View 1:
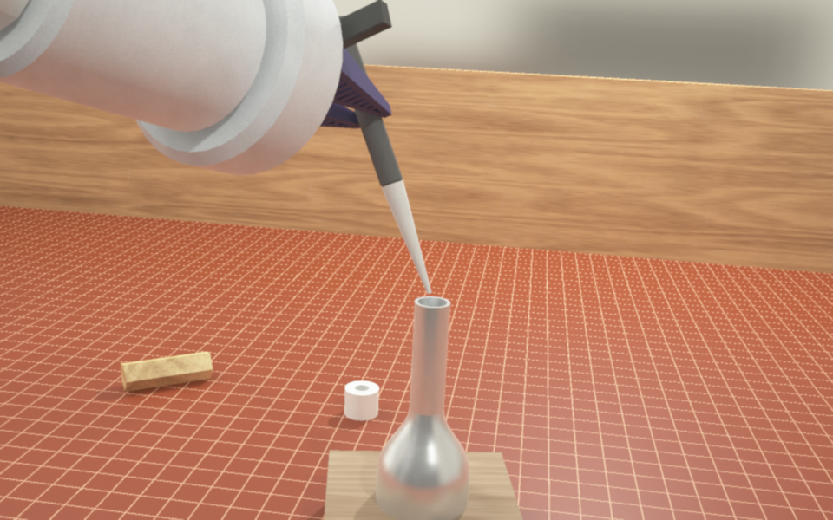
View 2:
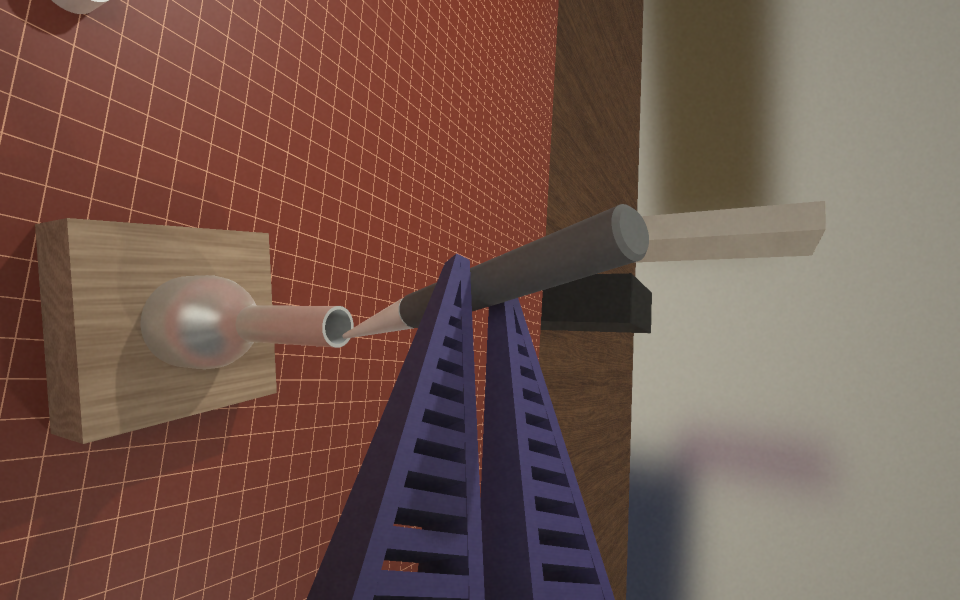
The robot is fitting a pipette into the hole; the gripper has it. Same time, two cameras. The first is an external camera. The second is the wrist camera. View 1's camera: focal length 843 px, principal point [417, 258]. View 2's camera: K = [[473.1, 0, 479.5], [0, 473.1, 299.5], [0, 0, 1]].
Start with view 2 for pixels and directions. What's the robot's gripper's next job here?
Swing the pipette's back end 9.6° down in the image and 22.8° away from the camera, pivoting on its tip. Move the pipette 4 mm up in the image and 1 mm away from the camera. Then slide it straight in.
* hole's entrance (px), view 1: [432, 302]
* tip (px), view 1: [429, 293]
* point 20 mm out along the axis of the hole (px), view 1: [434, 261]
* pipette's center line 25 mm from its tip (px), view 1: [412, 242]
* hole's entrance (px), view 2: [338, 326]
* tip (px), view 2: [345, 336]
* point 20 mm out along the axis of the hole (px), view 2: [375, 328]
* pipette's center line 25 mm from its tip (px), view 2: [372, 326]
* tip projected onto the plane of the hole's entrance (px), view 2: [335, 335]
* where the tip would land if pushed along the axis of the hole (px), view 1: [428, 304]

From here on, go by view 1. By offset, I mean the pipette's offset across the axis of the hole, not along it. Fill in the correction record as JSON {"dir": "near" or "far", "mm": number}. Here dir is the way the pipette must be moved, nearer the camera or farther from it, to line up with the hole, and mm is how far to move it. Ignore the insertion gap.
{"dir": "far", "mm": 4}

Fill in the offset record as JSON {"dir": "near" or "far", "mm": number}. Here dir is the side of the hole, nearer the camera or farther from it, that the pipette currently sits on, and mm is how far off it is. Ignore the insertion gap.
{"dir": "near", "mm": 4}
